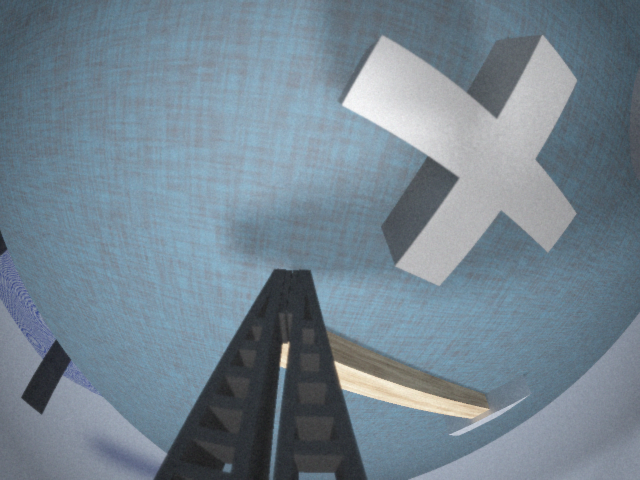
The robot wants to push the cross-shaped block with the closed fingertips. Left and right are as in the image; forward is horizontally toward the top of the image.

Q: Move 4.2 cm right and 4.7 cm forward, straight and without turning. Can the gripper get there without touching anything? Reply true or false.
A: false
